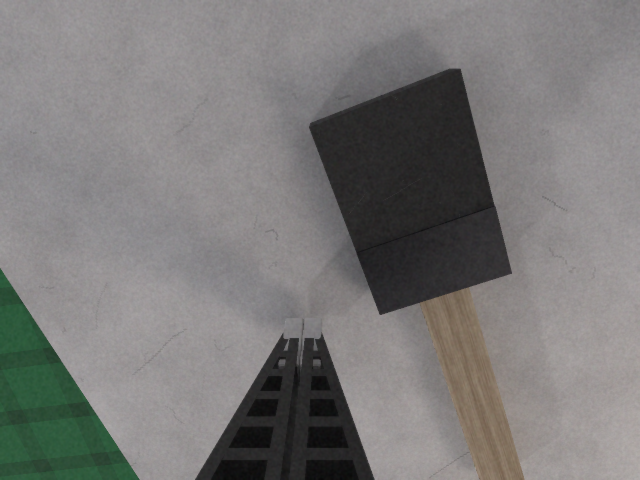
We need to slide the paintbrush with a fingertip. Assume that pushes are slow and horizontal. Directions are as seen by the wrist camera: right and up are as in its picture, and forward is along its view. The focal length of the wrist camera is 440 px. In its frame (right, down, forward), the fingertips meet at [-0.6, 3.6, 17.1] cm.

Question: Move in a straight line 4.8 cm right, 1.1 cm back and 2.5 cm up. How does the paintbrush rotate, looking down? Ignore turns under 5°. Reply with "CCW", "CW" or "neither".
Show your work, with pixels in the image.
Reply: The push goes from [304, 333] to [434, 270].
In the image, it goes mostly right.
The center of mass is at [439, 284].
The push's line passes above the center of mass.
Pushing right, above the center of mass, turns it clockwise.
Answer: CW

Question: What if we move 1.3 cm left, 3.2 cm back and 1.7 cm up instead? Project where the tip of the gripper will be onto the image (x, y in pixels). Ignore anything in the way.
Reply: [261, 301]

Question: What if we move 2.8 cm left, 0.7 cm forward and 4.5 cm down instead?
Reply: [235, 440]

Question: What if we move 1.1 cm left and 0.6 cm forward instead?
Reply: [277, 329]
